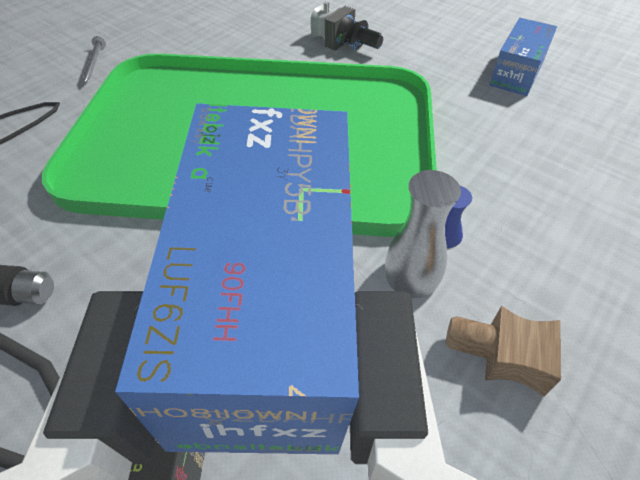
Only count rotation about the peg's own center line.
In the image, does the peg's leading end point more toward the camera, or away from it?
away
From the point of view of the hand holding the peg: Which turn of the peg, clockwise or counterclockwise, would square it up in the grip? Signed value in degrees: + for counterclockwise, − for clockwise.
4
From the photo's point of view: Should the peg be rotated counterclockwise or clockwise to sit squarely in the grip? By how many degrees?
counterclockwise, 4°
